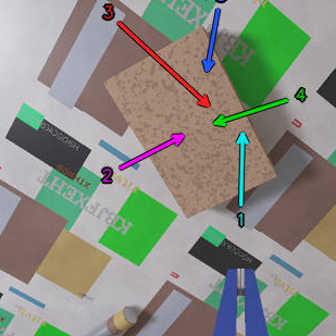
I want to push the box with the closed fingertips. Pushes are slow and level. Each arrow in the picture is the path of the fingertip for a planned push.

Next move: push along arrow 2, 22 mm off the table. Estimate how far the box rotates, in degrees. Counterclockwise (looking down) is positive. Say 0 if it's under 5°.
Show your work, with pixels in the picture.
The push goes from (120, 168) to (182, 136).
In the picture, it goes mostly right.
The center of mass is at (196, 128).
The push's line passes through the center of mass.
Pushing right, through the center of mass, slides it with almost no turn.
Answer: 0
